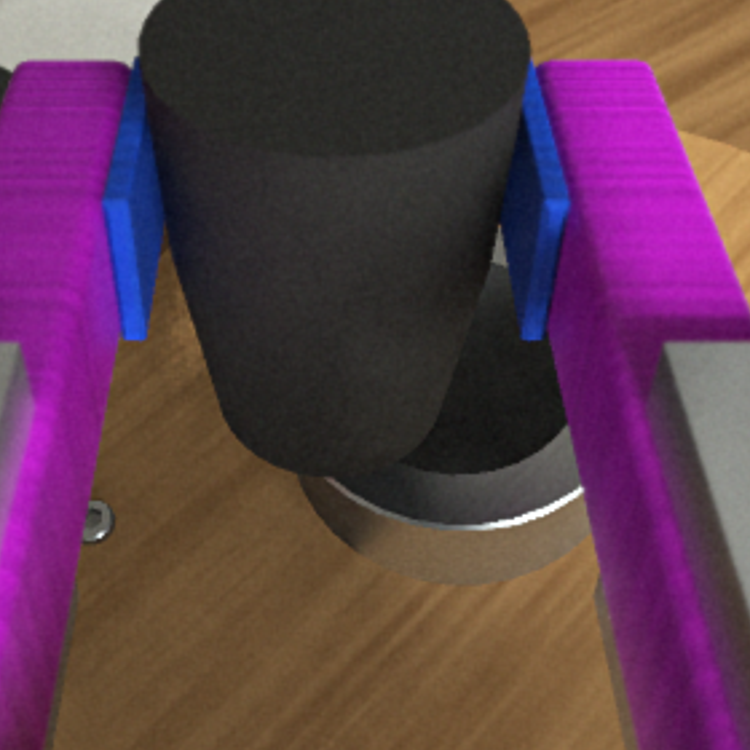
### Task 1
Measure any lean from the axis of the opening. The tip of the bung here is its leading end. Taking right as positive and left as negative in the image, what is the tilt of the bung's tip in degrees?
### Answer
-5°
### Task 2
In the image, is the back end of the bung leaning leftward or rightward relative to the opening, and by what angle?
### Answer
Rightward, 5°
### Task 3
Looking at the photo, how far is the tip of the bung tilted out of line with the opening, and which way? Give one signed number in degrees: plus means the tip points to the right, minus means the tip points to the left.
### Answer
-5°
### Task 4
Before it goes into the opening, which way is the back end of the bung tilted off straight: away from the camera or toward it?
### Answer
The back end is tilted 8° away from the camera.
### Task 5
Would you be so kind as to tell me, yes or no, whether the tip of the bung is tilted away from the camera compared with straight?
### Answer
No
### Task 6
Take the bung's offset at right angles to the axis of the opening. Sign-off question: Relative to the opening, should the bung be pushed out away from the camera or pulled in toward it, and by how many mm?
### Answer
Out away from the camera, 9 mm
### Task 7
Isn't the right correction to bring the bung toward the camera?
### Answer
No
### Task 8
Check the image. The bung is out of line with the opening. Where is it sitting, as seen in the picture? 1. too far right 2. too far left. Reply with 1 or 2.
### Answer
2
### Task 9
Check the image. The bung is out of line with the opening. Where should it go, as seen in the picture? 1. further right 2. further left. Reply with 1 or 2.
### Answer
1
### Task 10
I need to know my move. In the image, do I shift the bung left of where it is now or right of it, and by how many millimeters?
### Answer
Right of it, 13 mm
